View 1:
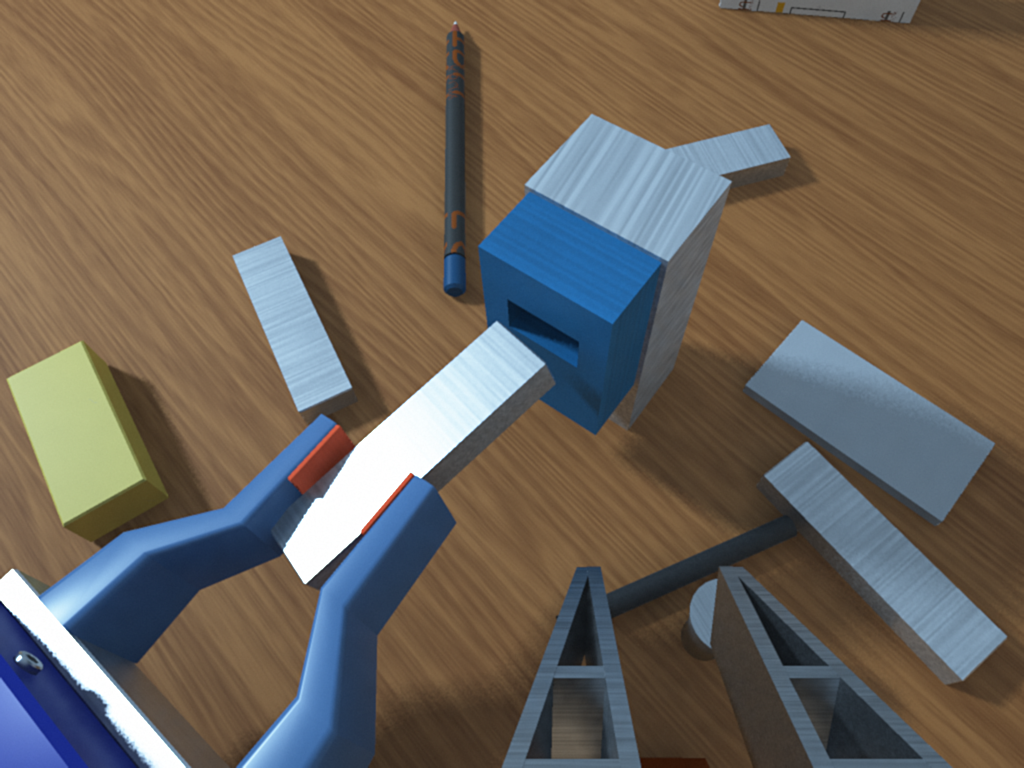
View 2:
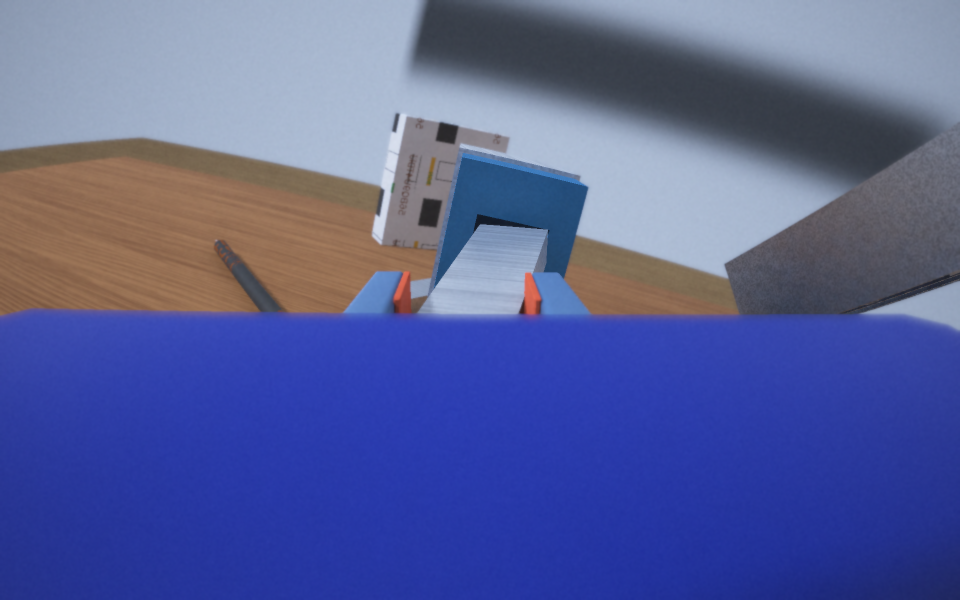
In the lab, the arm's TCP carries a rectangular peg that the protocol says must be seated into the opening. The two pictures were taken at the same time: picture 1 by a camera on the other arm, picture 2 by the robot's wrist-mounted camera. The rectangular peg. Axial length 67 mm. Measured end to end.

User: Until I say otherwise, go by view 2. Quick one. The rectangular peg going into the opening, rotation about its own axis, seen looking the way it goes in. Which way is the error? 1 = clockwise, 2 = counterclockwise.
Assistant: 2
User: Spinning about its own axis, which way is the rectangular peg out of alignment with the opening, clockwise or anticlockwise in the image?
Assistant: It's out anticlockwise.
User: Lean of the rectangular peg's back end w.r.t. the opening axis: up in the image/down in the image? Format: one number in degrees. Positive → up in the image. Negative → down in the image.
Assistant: -7.8
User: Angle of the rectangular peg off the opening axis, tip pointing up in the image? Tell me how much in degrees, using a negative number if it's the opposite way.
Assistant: 7.8
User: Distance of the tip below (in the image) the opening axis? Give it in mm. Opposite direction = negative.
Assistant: -1.3
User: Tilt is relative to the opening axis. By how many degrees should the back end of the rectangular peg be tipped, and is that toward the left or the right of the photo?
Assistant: 14.2°, toward the right.
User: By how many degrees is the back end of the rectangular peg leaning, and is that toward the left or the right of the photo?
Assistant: 14.2°, toward the left.
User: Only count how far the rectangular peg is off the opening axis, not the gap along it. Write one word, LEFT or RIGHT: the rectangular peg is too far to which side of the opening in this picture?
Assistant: RIGHT
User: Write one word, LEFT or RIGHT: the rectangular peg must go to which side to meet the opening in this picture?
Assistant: LEFT
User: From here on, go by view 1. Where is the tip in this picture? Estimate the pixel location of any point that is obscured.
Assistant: (527, 351)
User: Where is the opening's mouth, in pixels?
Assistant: (542, 333)
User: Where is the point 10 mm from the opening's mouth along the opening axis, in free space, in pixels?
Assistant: (516, 364)
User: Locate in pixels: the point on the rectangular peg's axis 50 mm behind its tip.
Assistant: (356, 505)
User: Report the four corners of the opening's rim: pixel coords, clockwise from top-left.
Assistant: (507, 298), (579, 341), (577, 367), (509, 326)
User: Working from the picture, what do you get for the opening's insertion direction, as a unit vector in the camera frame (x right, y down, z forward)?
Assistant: [0.60, -0.72, 0.36]
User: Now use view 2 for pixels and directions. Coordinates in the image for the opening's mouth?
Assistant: (508, 242)
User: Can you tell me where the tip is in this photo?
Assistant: (513, 243)
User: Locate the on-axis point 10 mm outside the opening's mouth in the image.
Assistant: (511, 251)
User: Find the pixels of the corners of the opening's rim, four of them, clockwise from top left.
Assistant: (477, 213), (549, 230), (539, 270), (467, 255)
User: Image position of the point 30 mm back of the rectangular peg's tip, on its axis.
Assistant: (488, 294)
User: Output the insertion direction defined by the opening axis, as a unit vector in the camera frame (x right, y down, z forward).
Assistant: [-0.02, -0.32, 0.95]
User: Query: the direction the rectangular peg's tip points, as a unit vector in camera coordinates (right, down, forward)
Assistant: [0.23, -0.44, 0.87]
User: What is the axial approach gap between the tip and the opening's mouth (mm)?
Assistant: 6.4 mm
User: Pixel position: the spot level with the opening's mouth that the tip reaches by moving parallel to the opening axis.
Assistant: (511, 237)
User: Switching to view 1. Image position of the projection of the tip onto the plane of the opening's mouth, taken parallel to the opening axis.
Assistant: (544, 331)
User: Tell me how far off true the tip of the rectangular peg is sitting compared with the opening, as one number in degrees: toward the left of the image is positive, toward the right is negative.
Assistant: -7.6°
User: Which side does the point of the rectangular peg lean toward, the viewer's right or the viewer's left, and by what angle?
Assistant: The viewer's right, 7.6°
